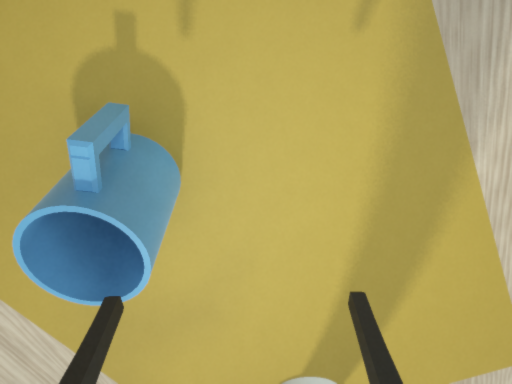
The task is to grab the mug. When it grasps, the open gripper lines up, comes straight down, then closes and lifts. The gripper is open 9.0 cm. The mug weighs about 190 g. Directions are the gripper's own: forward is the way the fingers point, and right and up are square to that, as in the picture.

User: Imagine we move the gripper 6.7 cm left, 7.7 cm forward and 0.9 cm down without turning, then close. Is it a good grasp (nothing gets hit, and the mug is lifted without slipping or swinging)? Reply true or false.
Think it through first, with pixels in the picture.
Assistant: Open fingertips: (56, 210) and (205, 208)
Their height above the table: 5.4 cm
Way in: a finger hits the mug at (13, 245).
Answer: false

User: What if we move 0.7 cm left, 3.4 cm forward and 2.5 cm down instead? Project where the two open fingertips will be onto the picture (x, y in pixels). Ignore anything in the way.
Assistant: (141, 282) and (315, 278)

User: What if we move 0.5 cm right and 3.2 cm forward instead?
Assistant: (155, 247) and (344, 244)
